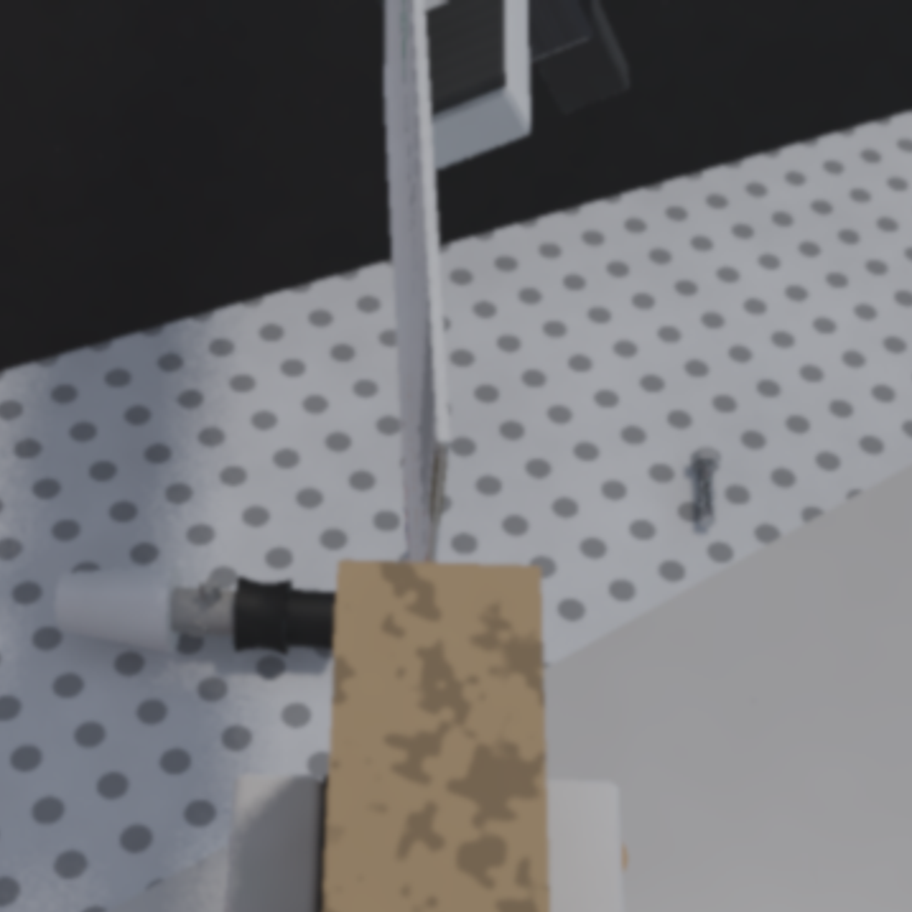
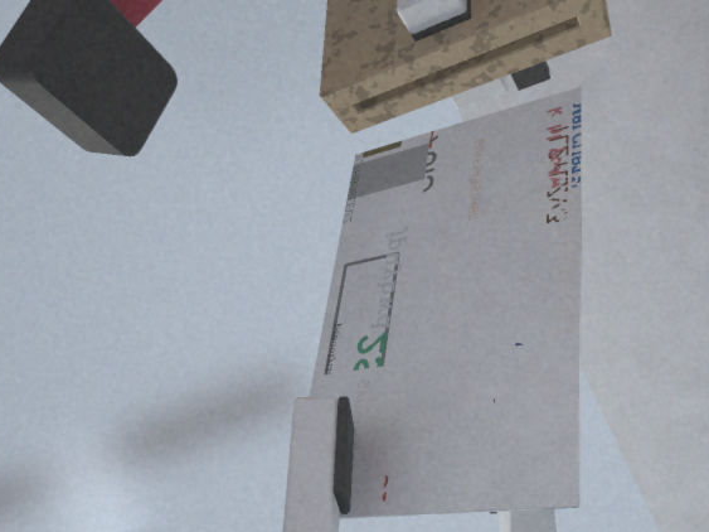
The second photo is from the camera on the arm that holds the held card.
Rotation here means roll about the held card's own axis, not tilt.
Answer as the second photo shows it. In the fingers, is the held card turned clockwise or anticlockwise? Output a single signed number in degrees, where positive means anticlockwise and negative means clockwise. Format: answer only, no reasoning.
30

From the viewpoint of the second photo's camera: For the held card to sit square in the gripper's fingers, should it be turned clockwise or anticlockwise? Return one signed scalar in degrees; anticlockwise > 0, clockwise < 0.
-30

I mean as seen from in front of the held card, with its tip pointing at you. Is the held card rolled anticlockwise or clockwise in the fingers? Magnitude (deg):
30° clockwise
